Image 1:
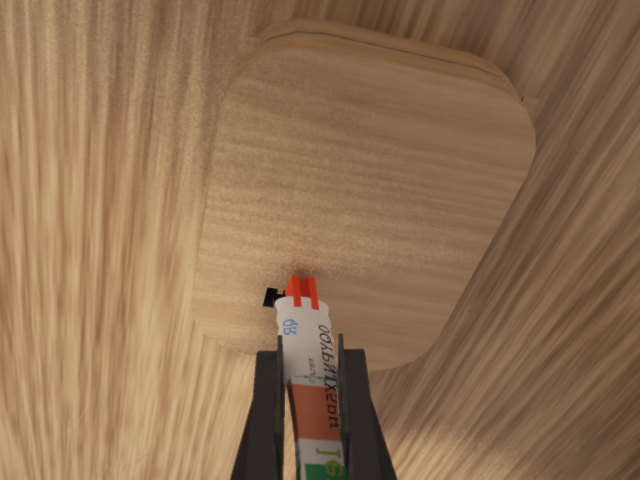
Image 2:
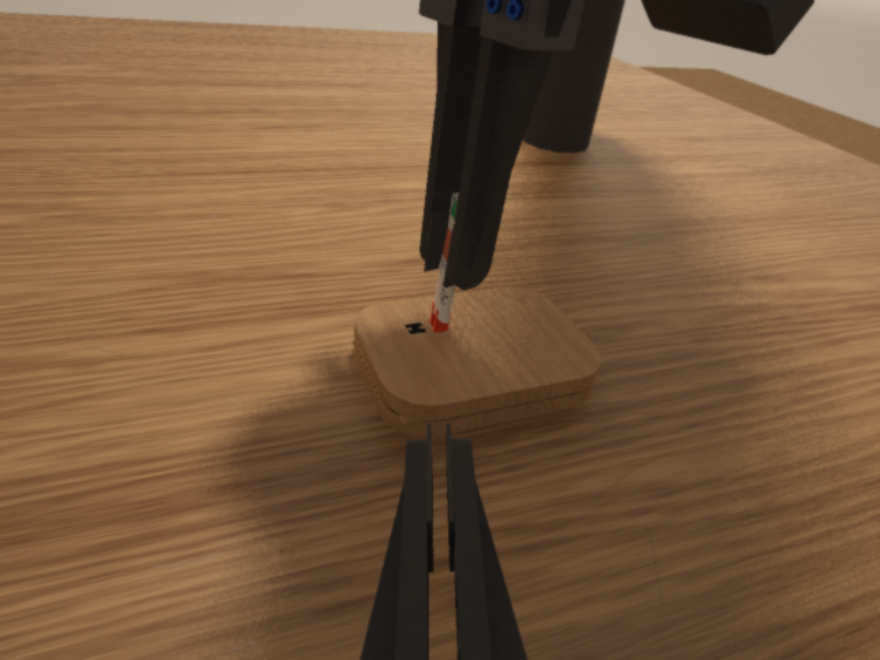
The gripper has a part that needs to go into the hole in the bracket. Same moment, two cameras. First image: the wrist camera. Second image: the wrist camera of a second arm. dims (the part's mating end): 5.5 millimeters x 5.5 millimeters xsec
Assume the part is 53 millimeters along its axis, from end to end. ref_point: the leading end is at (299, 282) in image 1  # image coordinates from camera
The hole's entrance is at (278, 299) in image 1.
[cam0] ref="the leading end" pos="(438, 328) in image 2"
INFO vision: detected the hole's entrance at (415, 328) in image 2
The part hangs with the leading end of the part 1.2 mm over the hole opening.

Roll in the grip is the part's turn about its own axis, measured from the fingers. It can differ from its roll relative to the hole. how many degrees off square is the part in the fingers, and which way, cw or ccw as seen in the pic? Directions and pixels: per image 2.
18° cw

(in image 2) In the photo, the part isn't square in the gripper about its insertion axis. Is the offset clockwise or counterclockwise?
Clockwise

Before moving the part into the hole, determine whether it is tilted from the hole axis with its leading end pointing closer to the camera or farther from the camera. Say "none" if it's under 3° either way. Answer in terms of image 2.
farther

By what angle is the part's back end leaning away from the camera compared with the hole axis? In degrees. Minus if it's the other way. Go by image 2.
-5

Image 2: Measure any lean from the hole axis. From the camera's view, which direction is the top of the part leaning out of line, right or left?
Right

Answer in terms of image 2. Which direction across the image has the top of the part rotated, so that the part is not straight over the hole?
Right
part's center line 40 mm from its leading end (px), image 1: (317, 438)
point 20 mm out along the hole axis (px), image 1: (275, 366)
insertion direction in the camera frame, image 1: [-0.01, -0.65, 0.76]
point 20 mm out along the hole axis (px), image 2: (420, 281)
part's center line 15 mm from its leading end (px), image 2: (444, 295)
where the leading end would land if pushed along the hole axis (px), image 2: (438, 330)
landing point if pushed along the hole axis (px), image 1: (299, 278)
